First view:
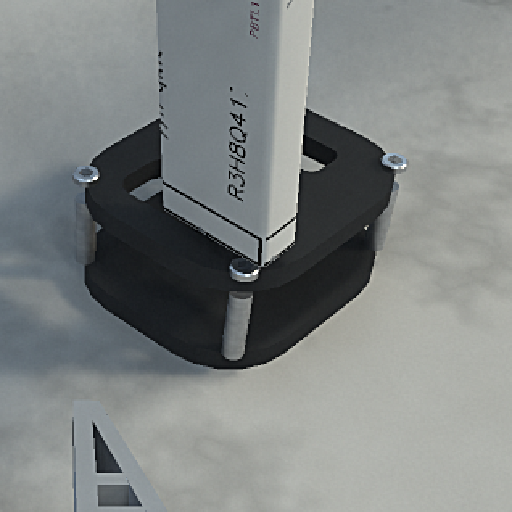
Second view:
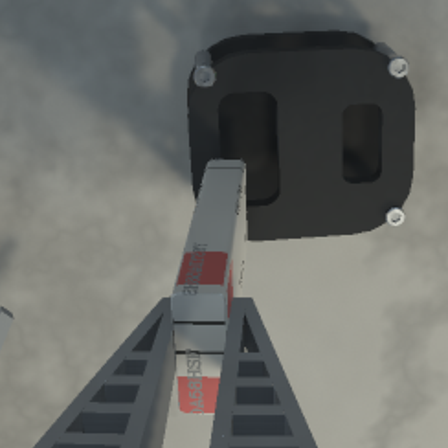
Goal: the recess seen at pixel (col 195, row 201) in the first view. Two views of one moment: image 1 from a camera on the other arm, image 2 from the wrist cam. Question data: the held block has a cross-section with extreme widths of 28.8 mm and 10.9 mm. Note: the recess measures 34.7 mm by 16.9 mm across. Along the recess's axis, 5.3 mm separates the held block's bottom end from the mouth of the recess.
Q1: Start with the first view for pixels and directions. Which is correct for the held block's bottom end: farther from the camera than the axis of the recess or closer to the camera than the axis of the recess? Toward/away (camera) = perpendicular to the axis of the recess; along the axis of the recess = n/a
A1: Closer
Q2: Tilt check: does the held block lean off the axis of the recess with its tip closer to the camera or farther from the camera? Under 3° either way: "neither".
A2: Farther
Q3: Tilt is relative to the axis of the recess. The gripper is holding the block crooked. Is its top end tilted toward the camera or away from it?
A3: toward
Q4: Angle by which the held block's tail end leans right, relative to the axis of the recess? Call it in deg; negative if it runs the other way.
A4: -5
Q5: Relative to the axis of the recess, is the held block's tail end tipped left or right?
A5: Left
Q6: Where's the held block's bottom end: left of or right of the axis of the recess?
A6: Right
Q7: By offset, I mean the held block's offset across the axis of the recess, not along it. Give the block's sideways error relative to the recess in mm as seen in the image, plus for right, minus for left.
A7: +7.3 mm
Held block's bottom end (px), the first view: [227, 225]
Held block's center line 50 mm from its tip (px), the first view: [231, 13]
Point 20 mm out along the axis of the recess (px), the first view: [203, 123]
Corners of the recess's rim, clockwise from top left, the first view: [113, 184], [163, 154], [281, 219], [231, 253]
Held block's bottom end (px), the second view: [227, 206]
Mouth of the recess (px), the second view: [249, 150]
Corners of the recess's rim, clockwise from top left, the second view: [217, 94], [277, 90], [280, 204], [223, 208]
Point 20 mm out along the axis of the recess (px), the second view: [255, 174]
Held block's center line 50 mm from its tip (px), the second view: [213, 285]
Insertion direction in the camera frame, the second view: [-0.13, -0.46, 0.88]
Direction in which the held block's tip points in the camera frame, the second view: [-0.01, -0.45, 0.89]
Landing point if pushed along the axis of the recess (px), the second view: [226, 199]
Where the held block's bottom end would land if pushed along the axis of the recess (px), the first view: [224, 244]
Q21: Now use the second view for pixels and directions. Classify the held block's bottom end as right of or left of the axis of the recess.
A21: Left
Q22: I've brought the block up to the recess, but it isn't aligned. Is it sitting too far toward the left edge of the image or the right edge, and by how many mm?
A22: The left edge, 9.2 mm
